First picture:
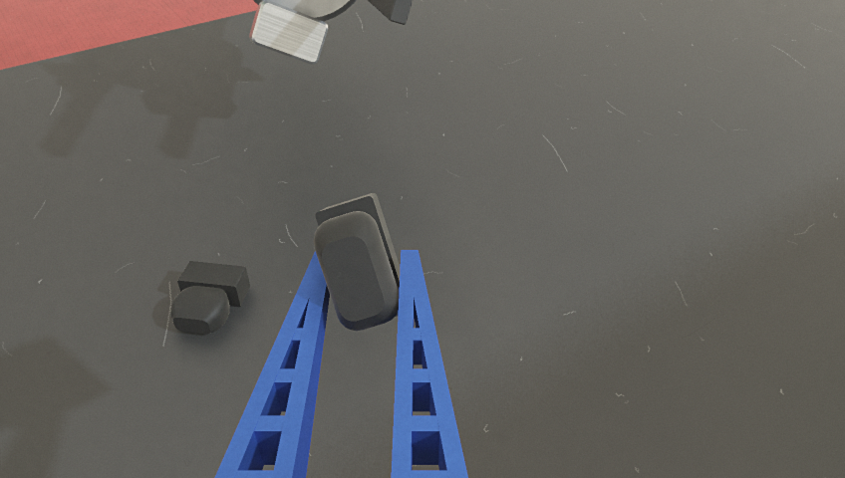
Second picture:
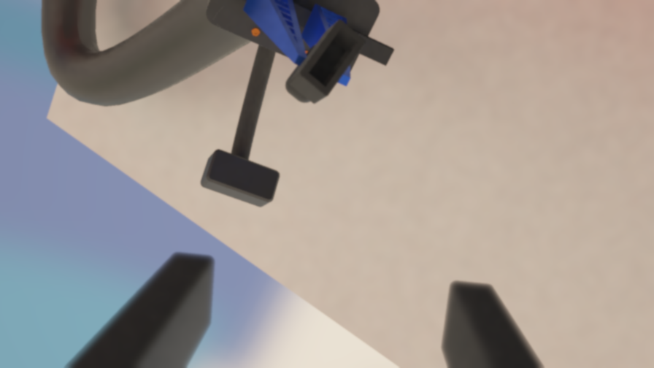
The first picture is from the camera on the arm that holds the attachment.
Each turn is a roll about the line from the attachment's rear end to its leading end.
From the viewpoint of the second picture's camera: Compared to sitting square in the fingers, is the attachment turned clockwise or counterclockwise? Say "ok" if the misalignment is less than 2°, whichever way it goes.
Clockwise

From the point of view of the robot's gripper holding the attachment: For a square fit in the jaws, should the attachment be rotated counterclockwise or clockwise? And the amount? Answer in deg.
Clockwise, 17.3°

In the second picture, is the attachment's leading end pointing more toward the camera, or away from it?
Toward

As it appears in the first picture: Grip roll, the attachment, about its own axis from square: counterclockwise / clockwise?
Counterclockwise

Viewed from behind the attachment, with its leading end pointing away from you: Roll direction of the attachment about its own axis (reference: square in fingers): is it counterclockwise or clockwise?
Counterclockwise
